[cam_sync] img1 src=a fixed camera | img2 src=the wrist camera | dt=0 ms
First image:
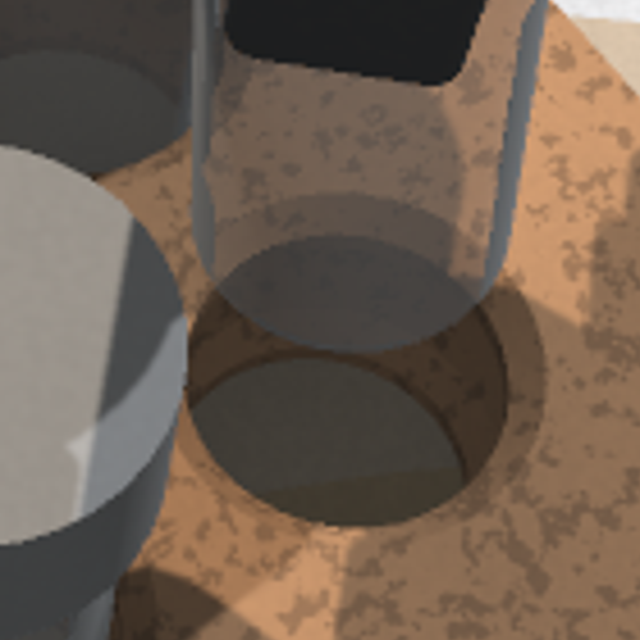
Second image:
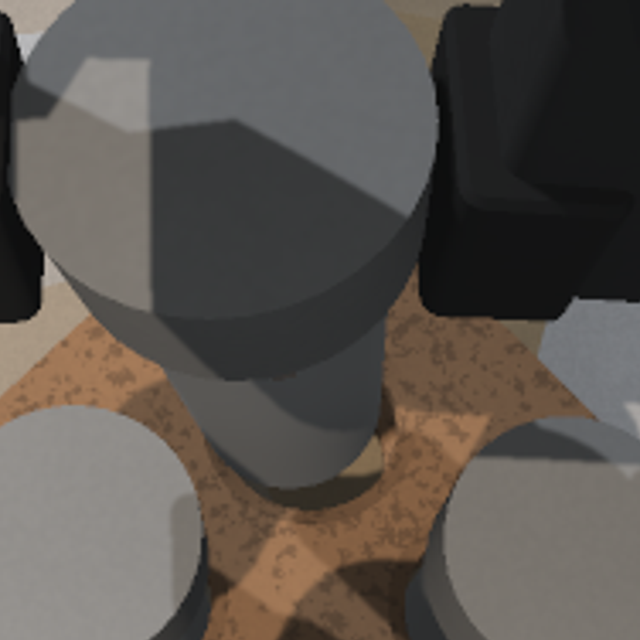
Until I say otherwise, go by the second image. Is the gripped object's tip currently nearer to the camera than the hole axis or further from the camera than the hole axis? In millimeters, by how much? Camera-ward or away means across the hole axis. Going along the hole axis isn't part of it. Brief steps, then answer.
The second image: leading end at x=289, y=401, hole at x=310, y=420
The first image: leading end at x=349, y=225, hole at x=349, y=364
Let g be the gap along the axis, d the offset away from the second image's camera, and s the offset to the right in the second image
s ≈ -2.3 mm
In the second image it looks 1.7 mm out along the axis: 0.29 g + 0.96 d + 0.03 s = 1.7
In the first image it looks 7.8 mm out along the axis: 0.45 g + 0.03 d - 0.89 s = 7.8
Solving: g = 12.9 mm, d = -2.1 mm
Final answer: 2.1 mm nearer
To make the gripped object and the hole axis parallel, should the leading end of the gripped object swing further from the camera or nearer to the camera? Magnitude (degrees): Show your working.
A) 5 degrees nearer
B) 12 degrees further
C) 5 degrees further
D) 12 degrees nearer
Leading end at x=289, y=401
50 mm back along its center line: x=244, y=225
If it were straight, that would be at x=302, y=169
The difference has a component of 58.4 px nearer to the camera
At about 13.77 px/mm, that's 58.4 / 13.77 = 4.2 mm
Its rear end leans asin(4.2 / 50) = 5° that way, so its leading end points further from the camera
Final answer: A
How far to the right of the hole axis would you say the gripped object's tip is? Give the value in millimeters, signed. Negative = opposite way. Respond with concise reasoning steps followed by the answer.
Leading end at x=289, y=401, hole at x=310, y=420
Gap along the axis ≈ 12.7 mm
Pushed straight in, it lands at x=287, y=435
Its miss has a component of 21.1 px to the left
Scale that way ≈ 9.01 px/mm
Offset = 21.1 / 9.01 = 2.3 mm
Final answer: -2.3
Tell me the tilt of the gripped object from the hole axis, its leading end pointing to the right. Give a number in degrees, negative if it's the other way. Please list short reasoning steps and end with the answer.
Leading end at x=289, y=401
50 mm back along its center line: x=244, y=225
If it were straight, that would be at x=302, y=169
The difference has a component of 51.8 px to the left
At about 16.12 px/mm, that's 51.8 / 16.12 = 3.2 mm
Its rear end leans asin(3.2 / 50) = 4° that way, so its leading end points to the right
Final answer: 4
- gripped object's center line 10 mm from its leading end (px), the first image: x=358, y=127
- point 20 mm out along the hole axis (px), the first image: x=392, y=207
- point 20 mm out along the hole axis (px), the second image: x=316, y=361
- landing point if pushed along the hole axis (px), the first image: x=325, y=323
